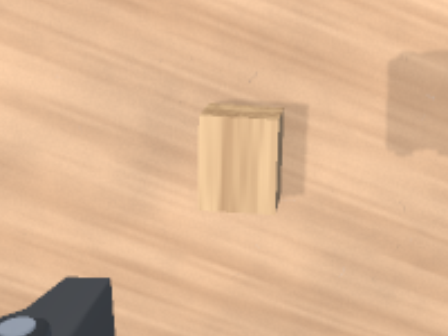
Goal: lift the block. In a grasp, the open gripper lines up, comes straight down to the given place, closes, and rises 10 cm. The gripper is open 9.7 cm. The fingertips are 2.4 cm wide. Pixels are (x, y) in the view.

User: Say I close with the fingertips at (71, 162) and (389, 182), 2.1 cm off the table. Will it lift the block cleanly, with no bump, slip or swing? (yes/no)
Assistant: no
